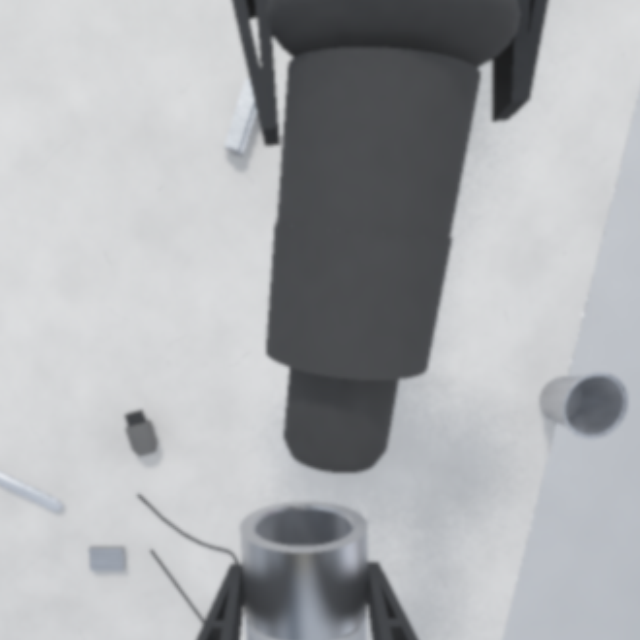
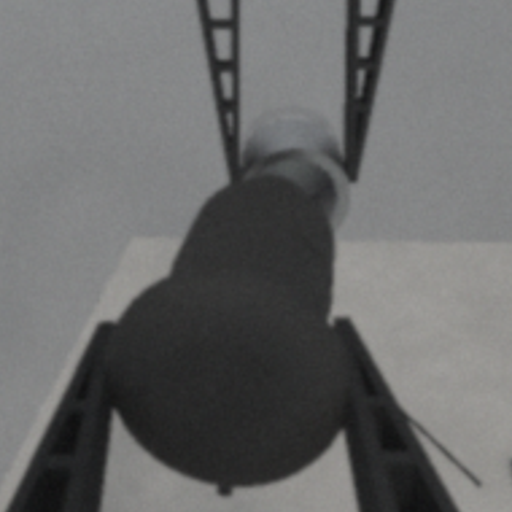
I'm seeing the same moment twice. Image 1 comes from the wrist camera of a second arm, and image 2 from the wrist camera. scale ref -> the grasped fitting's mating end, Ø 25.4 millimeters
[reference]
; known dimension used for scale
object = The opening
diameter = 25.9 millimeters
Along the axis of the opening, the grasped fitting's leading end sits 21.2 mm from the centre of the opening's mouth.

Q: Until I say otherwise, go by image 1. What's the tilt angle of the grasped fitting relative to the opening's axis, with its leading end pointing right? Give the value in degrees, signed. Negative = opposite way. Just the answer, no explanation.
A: -6.8
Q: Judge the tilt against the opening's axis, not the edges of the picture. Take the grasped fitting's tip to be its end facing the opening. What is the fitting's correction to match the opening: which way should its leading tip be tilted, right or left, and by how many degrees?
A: Right, 6.8 degrees
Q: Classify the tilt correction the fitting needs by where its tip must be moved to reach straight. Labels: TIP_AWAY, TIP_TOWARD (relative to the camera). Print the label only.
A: TIP_TOWARD
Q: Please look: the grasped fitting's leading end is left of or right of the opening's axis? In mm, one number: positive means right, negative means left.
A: 7.9
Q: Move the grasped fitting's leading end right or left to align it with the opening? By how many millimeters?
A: Left, 7.9 mm
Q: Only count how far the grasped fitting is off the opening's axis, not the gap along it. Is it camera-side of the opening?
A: Yes.
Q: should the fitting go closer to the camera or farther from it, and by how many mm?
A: farther from the camera, 6.4 mm
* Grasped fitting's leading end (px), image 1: (333, 454)
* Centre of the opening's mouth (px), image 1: (303, 524)
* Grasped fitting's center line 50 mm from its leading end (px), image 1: (361, 236)
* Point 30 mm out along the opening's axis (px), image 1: (300, 414)
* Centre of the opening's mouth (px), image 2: (294, 199)
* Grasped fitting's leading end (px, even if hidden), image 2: (271, 212)
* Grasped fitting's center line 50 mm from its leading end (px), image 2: (249, 291)
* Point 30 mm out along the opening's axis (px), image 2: (299, 248)
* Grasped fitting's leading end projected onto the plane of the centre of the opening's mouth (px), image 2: (269, 180)
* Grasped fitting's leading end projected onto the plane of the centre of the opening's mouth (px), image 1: (333, 534)
